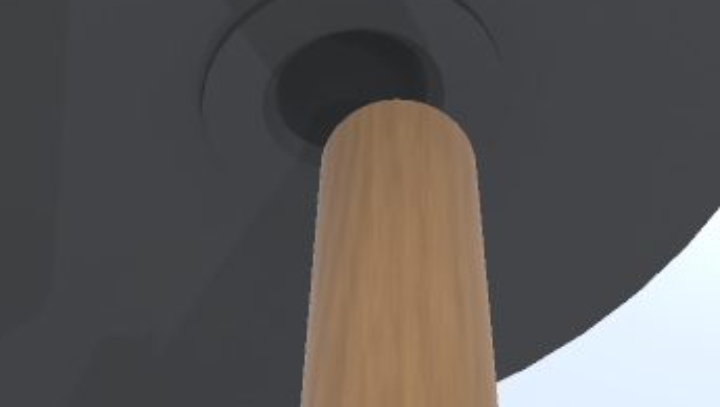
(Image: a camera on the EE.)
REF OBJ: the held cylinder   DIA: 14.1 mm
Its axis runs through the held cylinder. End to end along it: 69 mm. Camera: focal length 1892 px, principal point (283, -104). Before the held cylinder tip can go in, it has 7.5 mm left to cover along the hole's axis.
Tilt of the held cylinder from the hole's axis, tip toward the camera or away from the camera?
Away

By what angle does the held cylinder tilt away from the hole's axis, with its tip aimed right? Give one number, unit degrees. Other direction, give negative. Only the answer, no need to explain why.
5

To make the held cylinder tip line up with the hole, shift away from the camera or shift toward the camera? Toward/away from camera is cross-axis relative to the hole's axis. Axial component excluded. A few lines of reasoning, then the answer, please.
Tip at (398, 170), hole at (353, 100)
Gap along the axis ≈ 7.5 mm
Pushed straight in, it lands at (387, 117)
Its miss has a component of 22.6 px away from the camera
Scale that way ≈ 8.2 px/mm
Offset = 22.6 / 8.2 = 2.8 mm
So: Toward
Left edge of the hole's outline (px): (277, 115)
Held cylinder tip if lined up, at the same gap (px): (363, 153)
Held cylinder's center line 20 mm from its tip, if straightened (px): (430, 332)
